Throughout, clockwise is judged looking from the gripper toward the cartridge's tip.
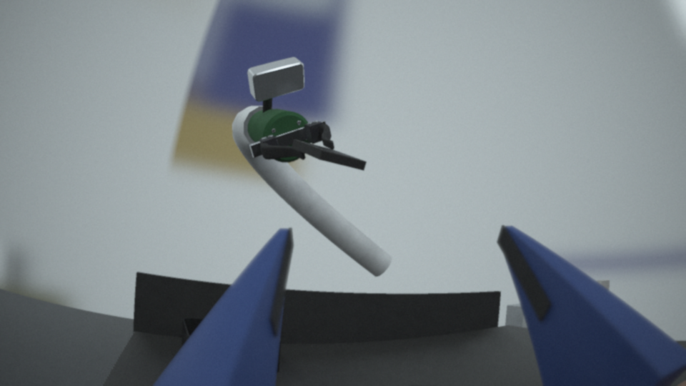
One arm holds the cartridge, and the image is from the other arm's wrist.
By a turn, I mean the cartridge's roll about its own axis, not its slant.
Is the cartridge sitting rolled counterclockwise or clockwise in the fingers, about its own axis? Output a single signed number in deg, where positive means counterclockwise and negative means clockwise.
32
